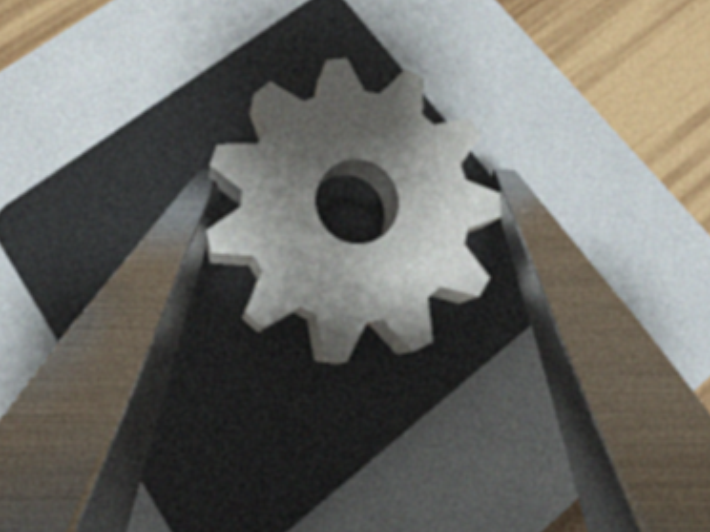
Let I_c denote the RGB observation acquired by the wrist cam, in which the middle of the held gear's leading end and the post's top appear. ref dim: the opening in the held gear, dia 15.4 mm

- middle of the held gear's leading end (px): x=346, y=214
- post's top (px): x=345, y=238
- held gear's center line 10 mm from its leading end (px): x=354, y=204
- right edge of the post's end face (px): x=379, y=238
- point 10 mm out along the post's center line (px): x=345, y=227
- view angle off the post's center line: 11°
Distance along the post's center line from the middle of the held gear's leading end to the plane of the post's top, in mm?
Unclear when looking along the axis: roughly 0 to 20 mm. A look from the side would settle it.
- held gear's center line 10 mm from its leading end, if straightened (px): x=345, y=202
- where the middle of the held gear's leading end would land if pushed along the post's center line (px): x=346, y=221
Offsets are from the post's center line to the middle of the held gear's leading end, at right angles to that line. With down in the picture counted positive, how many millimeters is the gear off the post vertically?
-3.4 mm
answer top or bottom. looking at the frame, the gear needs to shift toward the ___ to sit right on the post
bottom
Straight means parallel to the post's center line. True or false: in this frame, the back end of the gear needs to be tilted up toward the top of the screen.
True
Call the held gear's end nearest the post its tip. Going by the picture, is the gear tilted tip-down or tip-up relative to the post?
tip-up
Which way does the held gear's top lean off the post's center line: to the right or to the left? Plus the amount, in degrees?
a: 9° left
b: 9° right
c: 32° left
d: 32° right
b
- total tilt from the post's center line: 9°
